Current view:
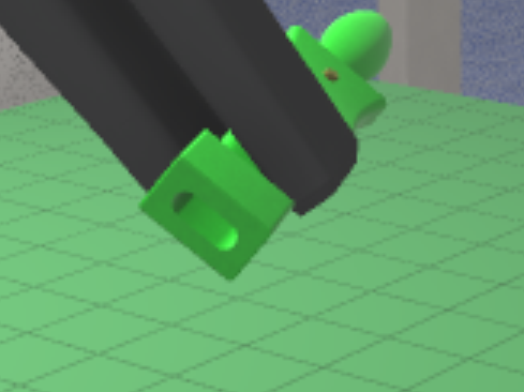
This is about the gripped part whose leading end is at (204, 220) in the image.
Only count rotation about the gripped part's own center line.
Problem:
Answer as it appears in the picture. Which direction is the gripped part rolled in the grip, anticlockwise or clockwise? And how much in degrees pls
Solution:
anticlockwise, 14°
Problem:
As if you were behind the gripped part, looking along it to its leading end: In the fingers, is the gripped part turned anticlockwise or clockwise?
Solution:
clockwise
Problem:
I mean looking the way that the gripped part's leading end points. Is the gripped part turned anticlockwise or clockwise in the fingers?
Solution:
clockwise
